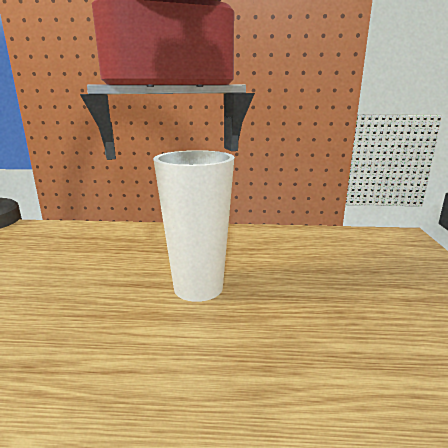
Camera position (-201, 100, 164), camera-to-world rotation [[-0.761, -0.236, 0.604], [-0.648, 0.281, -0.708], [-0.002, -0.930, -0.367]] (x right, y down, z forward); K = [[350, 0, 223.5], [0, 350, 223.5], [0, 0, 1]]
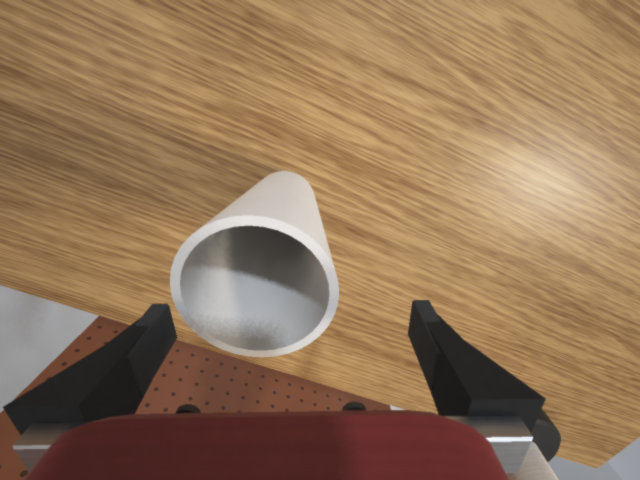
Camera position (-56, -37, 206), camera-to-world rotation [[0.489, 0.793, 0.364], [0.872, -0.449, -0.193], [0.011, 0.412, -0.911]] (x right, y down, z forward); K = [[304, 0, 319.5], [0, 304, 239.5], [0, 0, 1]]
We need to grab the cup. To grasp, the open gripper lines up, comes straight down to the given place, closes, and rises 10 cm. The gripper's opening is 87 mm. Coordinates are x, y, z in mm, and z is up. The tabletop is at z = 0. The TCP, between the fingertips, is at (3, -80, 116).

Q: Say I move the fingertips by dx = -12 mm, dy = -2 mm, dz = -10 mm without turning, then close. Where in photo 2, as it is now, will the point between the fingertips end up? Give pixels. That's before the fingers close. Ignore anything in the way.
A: (273, 282)

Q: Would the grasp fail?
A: No
